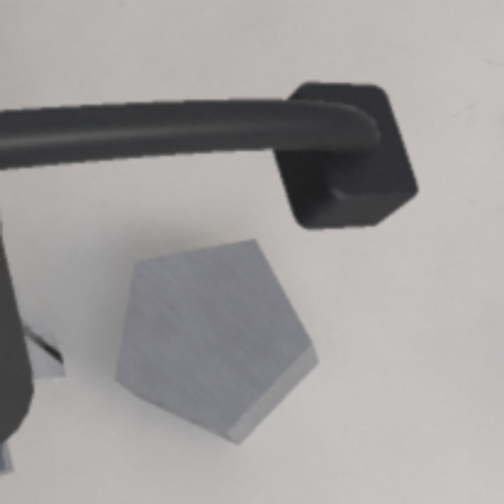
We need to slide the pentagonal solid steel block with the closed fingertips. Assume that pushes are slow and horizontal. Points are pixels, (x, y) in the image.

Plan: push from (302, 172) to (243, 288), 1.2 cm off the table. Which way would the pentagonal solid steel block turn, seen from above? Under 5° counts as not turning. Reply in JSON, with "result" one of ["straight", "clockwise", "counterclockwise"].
{"result": "straight"}
